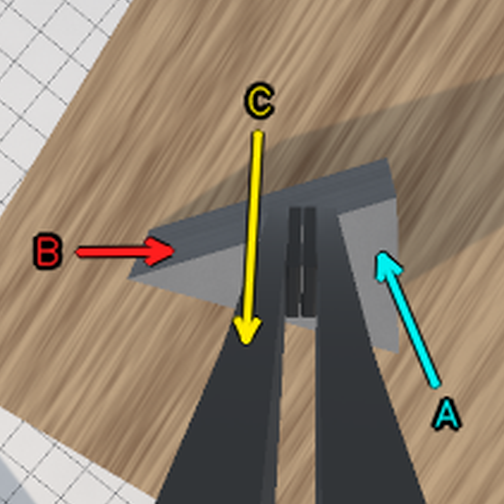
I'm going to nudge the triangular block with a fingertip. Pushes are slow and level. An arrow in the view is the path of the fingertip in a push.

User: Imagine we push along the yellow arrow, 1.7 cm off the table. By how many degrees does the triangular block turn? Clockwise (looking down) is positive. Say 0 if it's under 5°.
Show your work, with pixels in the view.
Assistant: The push goes from [258, 133] to [246, 339].
In the view, it goes mostly down.
The center of mass is at [307, 250].
The push's line passes left of the center of mass.
Pushing down, left of the center of mass, turns it counterclockwise.
Answer: -52
